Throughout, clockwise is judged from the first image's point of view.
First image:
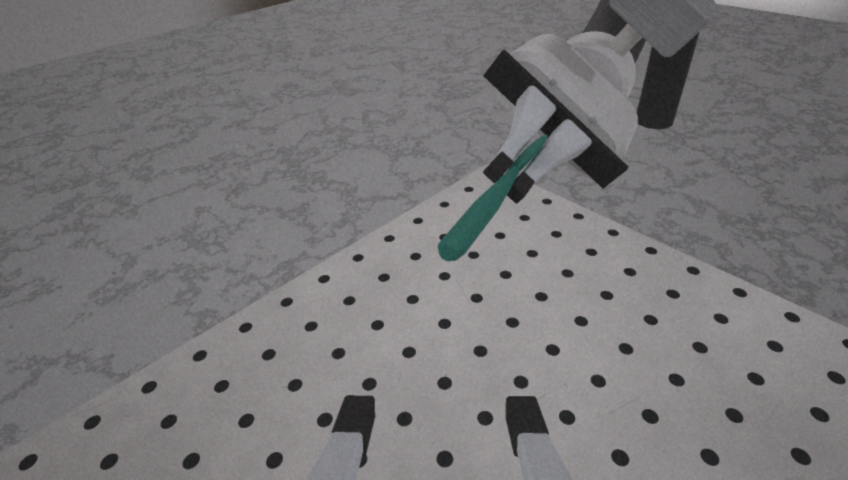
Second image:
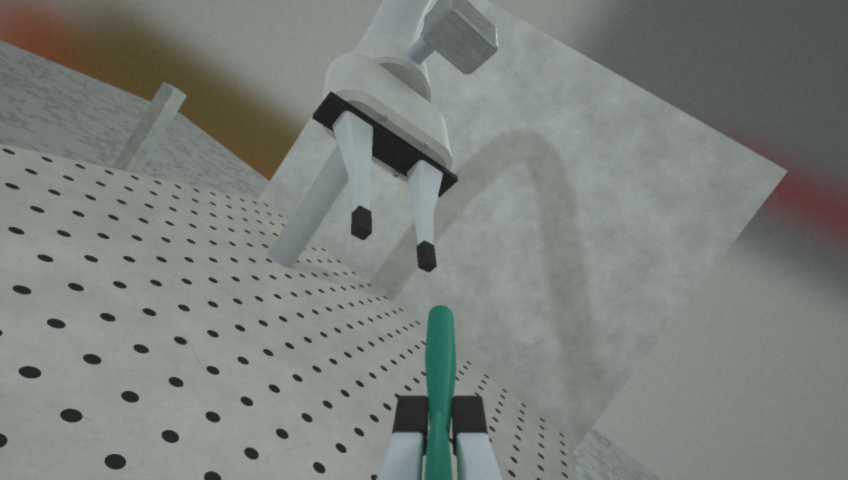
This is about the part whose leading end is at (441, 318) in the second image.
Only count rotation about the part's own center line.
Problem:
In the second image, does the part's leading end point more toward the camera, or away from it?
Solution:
Away
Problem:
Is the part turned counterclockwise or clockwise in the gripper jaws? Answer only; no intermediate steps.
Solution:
Clockwise
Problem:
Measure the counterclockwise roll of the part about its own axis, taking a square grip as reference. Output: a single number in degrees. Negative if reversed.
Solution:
-3
